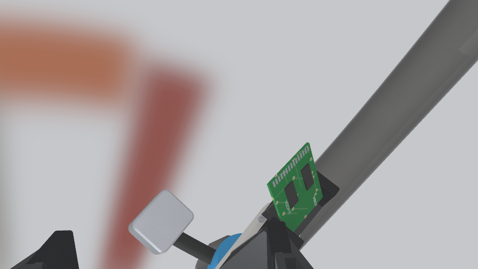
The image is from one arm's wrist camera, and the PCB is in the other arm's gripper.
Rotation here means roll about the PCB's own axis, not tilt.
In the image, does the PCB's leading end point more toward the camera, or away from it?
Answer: Toward

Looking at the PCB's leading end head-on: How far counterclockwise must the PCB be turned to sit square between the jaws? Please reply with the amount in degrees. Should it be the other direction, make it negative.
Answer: 5

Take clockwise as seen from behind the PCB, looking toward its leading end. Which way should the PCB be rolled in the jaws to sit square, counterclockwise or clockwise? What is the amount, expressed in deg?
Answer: Clockwise, 5°
